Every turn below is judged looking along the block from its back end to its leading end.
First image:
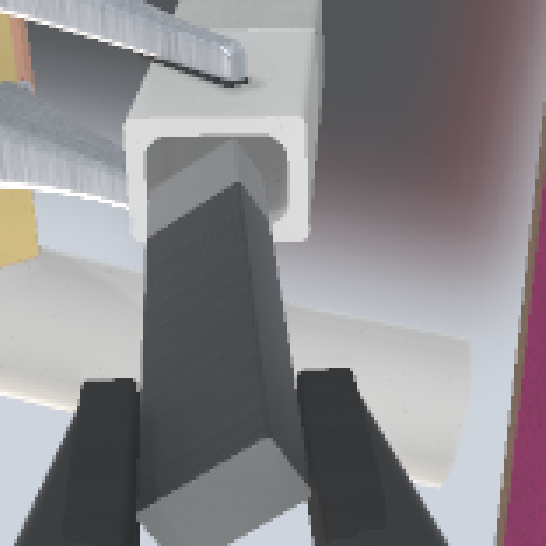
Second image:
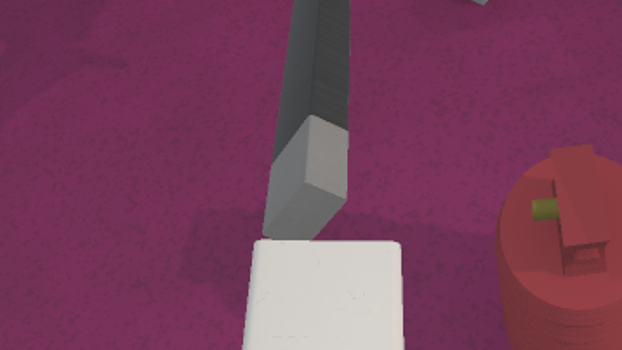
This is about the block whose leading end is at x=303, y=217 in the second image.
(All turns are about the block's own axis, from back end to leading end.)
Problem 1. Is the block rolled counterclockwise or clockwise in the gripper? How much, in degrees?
31° counterclockwise

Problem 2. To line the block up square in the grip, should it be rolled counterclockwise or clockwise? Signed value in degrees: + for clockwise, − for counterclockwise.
31
